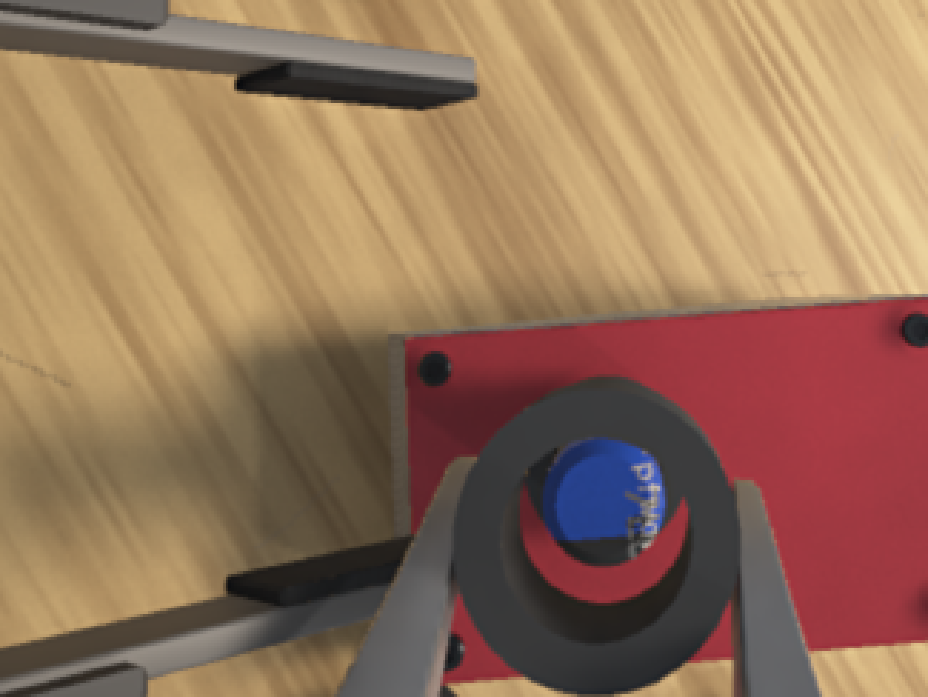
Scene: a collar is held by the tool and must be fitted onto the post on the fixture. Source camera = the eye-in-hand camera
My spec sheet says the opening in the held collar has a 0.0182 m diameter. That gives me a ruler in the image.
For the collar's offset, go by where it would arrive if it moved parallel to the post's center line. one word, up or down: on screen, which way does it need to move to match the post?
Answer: down
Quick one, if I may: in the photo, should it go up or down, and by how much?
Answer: Down, 7 mm
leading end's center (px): (603, 511)
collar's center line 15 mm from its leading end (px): (596, 537)
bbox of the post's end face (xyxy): [556, 454, 650, 555]
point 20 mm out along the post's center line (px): (601, 535)
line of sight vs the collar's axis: 9°
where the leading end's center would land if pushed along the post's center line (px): (607, 455)
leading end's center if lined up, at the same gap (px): (597, 575)
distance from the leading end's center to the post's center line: 7 mm
